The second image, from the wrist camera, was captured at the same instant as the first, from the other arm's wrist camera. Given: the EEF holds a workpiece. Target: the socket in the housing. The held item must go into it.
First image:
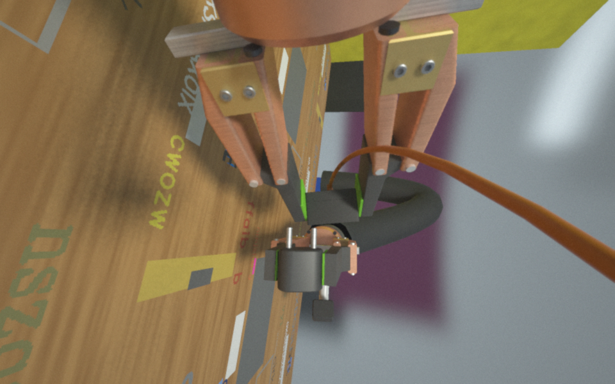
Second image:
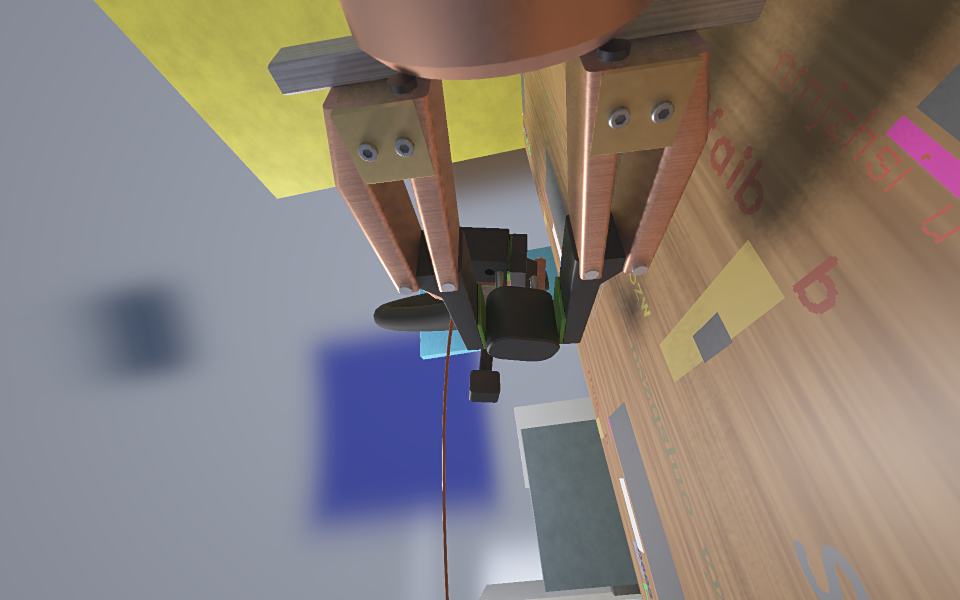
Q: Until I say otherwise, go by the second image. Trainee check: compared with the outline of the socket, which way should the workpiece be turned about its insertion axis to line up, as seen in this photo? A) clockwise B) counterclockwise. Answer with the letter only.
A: B
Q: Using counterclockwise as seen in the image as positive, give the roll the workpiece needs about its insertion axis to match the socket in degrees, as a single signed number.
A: 15
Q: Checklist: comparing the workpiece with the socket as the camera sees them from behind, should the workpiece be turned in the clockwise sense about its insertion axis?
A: No
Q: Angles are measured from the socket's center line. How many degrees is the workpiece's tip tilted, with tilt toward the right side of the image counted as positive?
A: -6°
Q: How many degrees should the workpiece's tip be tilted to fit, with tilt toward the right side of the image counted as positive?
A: 6°
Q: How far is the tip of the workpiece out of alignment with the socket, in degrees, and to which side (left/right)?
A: 6 degrees, left
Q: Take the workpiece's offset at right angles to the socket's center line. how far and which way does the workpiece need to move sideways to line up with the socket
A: 24.0 mm left
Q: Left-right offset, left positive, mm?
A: -24.0 mm
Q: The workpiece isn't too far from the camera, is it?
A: No, it isn't.
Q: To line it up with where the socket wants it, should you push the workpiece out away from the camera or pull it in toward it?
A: Push out
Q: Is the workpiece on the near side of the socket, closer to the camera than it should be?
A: Yes
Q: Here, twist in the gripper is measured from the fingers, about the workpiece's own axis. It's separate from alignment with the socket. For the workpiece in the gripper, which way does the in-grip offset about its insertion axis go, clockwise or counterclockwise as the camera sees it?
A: clockwise
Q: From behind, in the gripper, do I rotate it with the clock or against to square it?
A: against
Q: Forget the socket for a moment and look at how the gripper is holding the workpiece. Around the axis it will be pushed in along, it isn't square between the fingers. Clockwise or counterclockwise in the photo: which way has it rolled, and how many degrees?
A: clockwise, 20 degrees
